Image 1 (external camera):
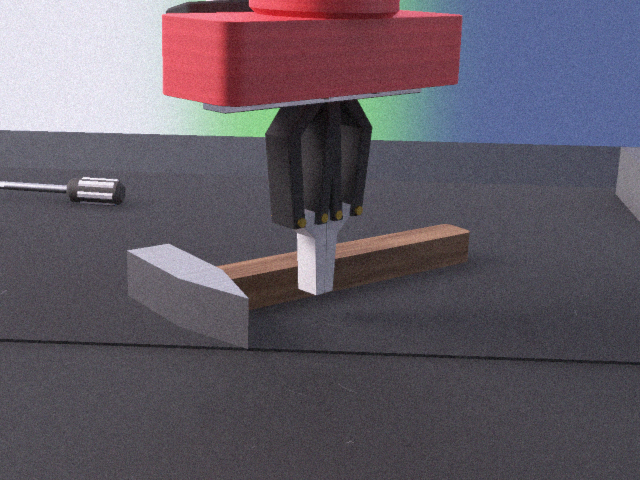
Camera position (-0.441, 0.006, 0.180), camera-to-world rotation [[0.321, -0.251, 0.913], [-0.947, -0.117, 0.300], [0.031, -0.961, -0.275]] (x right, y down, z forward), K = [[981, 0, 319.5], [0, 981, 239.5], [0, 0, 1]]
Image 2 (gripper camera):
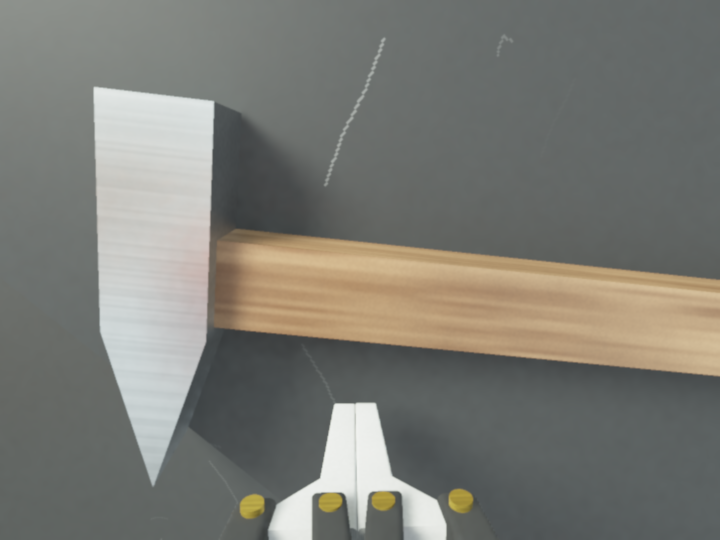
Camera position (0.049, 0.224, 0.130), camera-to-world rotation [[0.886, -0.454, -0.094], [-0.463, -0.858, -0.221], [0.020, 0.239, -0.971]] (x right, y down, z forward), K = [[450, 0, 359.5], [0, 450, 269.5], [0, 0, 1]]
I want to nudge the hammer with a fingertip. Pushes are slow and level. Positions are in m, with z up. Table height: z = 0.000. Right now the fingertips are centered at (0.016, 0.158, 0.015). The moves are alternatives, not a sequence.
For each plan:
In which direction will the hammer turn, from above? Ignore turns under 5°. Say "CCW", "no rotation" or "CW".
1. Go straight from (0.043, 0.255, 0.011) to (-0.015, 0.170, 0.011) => CW
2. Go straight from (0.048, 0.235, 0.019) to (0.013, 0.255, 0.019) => CCW
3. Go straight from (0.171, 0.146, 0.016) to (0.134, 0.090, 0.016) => CW
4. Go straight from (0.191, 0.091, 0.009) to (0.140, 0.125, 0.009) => no rotation
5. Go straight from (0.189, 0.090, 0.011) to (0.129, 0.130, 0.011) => no rotation
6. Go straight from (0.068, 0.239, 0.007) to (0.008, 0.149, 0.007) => CW
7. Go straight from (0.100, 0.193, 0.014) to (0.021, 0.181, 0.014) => CW
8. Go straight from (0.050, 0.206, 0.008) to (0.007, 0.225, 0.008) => no rotation
